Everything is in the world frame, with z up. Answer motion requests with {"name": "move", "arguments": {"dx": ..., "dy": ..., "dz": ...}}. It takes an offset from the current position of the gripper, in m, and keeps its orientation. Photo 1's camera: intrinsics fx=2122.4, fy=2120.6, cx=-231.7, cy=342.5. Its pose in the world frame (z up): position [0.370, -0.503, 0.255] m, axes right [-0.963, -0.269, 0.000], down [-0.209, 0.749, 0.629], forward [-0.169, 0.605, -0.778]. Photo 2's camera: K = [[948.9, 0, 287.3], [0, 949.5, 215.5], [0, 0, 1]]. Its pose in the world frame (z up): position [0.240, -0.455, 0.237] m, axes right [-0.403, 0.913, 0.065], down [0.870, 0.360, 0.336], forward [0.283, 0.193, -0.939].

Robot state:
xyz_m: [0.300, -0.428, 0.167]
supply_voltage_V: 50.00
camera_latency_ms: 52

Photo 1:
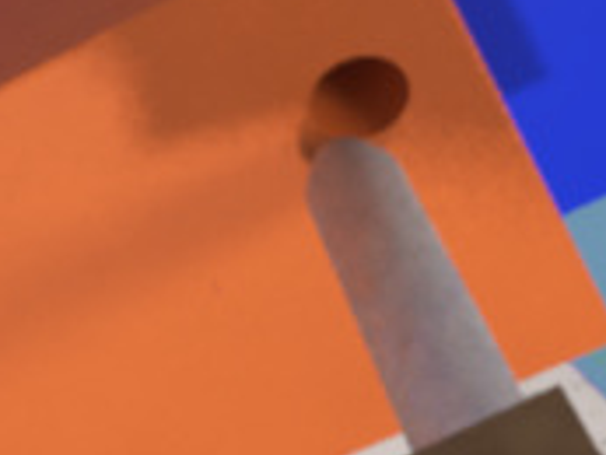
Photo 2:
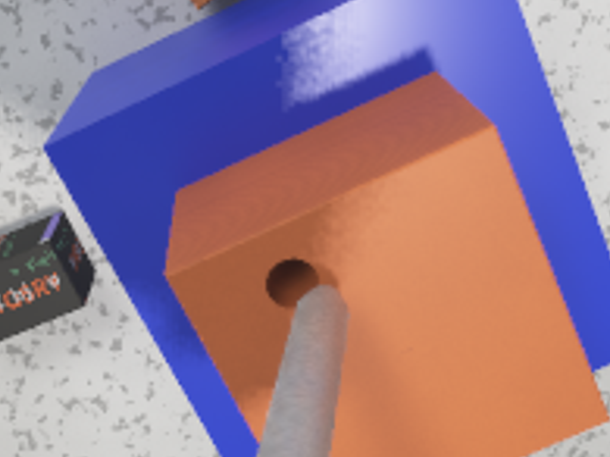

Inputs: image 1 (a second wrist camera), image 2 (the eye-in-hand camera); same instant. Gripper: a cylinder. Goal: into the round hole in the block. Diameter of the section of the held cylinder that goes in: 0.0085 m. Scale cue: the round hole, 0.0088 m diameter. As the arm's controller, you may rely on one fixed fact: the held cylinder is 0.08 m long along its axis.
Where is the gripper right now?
[0.300, -0.428, 0.167]

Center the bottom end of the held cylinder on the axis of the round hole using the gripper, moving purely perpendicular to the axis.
{"name": "move", "arguments": {"dx": 0.000, "dy": -0.005, "dz": 0.000}}

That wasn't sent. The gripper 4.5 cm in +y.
{"name": "move", "arguments": {"dx": 0.000, "dy": 0.045, "dz": 0.000}}
